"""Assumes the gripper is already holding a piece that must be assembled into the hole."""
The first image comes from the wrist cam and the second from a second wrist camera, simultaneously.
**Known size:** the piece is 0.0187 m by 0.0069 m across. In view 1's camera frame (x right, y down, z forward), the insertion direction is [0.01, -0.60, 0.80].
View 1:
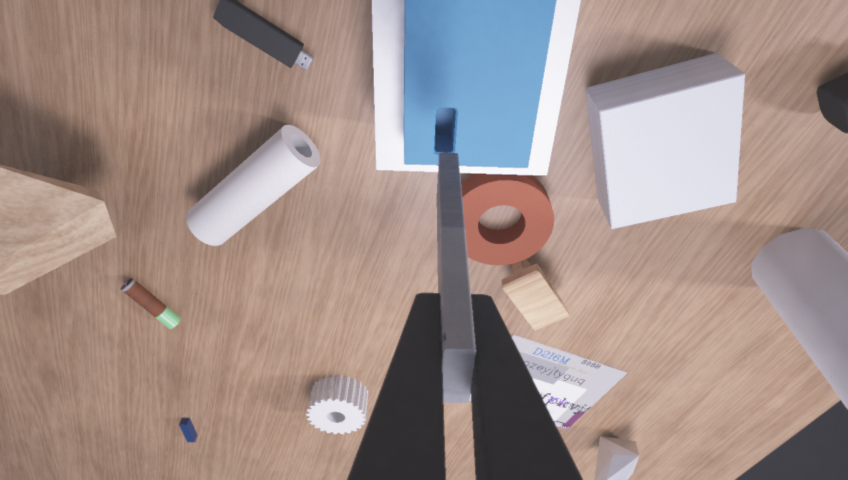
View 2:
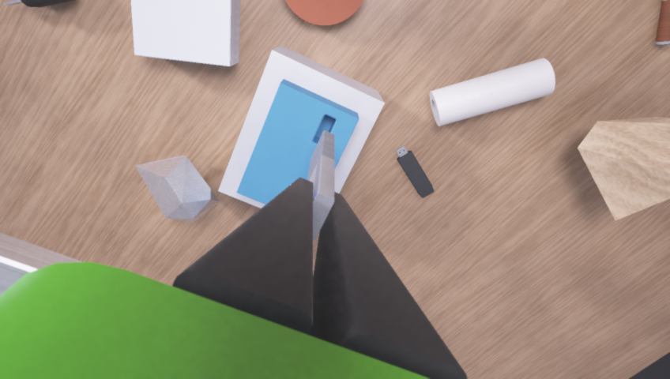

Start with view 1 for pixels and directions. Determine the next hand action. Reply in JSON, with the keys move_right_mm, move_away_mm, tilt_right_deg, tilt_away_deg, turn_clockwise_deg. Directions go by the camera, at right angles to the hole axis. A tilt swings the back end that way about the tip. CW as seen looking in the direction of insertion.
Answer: {"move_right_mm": -0.2, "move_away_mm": -0.1, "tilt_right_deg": 0, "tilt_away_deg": 0, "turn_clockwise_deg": 0}
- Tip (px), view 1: [447, 176]
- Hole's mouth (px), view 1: [444, 131]
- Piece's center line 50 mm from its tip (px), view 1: [451, 265]
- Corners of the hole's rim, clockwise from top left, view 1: [436, 108], [456, 109], [453, 153], [433, 152]
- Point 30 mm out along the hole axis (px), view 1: [446, 167]
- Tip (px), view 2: [322, 147]
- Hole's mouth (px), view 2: [324, 131]
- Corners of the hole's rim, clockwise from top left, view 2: [325, 114], [336, 119], [323, 147], [312, 142]
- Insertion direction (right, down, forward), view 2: [0.00, -0.38, 0.92]
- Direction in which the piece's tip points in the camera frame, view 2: [0.00, -0.38, 0.92]
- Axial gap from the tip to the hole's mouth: 0.0364 m
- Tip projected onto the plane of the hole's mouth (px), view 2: [324, 130]
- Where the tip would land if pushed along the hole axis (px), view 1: [445, 131]
